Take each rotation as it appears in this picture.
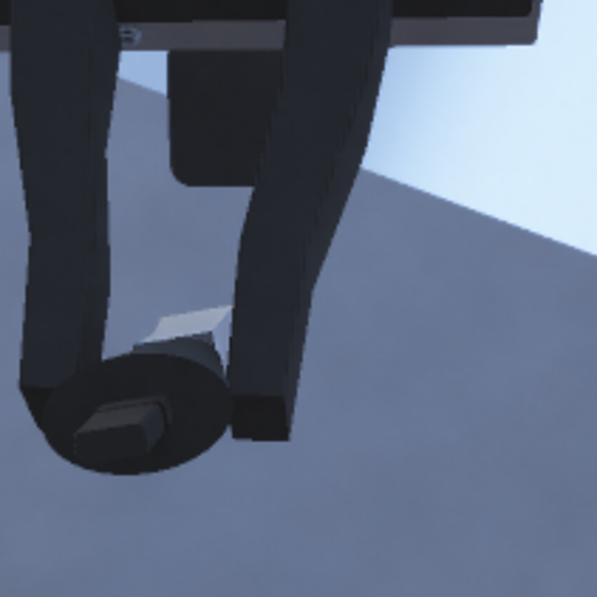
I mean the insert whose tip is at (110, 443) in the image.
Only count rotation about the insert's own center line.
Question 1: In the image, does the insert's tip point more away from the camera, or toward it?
toward
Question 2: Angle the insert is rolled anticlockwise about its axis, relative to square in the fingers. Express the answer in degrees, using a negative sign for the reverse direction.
+12
